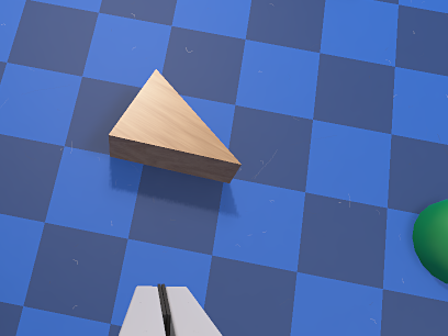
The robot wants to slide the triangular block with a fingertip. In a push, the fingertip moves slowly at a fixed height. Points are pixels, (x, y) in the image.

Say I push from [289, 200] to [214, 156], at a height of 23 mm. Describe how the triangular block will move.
It slides along with almost no turn.
